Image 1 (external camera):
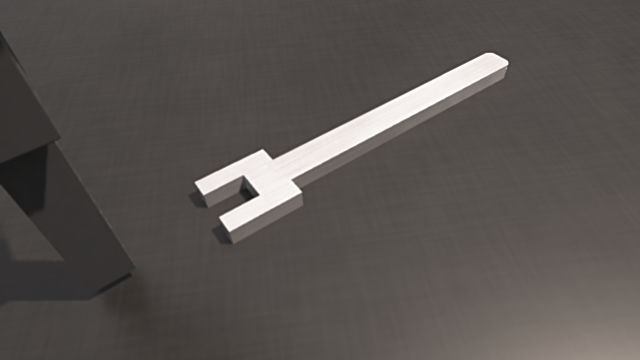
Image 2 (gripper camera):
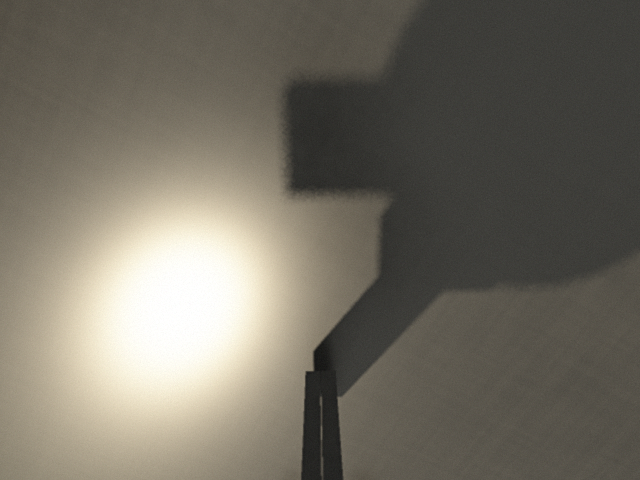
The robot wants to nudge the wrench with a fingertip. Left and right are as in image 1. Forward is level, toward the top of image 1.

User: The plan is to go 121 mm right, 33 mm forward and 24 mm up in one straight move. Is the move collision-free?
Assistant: Yes
